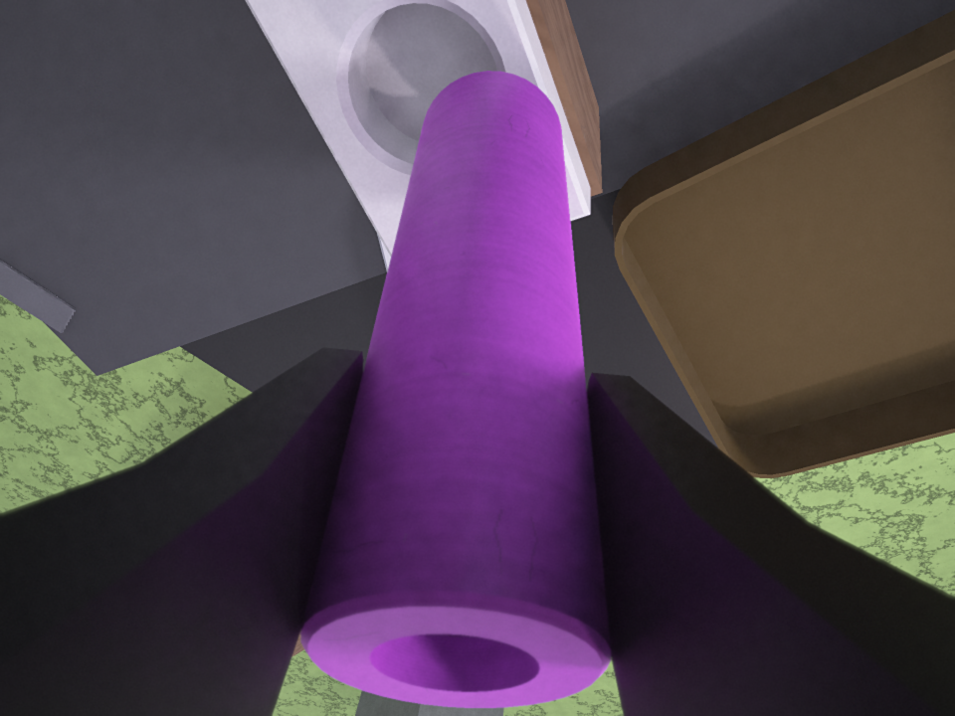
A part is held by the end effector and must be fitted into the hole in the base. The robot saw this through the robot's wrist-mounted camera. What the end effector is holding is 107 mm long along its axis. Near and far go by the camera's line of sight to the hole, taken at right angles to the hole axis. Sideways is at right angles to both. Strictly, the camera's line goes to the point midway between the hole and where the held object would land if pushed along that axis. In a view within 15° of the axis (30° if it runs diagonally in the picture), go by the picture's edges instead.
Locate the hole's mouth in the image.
[421, 93]
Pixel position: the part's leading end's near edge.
[529, 81]
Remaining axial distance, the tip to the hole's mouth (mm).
4.9 mm
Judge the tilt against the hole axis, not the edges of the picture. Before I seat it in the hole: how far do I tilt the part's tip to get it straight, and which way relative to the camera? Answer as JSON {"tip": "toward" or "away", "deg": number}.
{"tip": "away", "deg": 4}
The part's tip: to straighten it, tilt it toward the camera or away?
Away, by 4°.
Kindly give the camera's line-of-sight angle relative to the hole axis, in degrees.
20
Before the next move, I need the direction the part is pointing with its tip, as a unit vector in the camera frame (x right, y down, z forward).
[0.05, -0.72, 0.69]
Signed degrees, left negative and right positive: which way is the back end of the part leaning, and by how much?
+8°
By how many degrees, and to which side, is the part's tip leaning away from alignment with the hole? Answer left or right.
8 degrees, left
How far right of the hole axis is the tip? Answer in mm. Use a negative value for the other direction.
18.1
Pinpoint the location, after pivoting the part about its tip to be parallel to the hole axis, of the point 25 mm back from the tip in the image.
[475, 188]
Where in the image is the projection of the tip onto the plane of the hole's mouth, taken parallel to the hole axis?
[494, 135]
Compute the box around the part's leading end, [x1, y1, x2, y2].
[422, 70, 562, 203]
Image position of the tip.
[491, 142]
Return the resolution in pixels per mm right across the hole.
4.8
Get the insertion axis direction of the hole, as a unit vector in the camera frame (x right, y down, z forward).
[0.14, -0.61, 0.78]
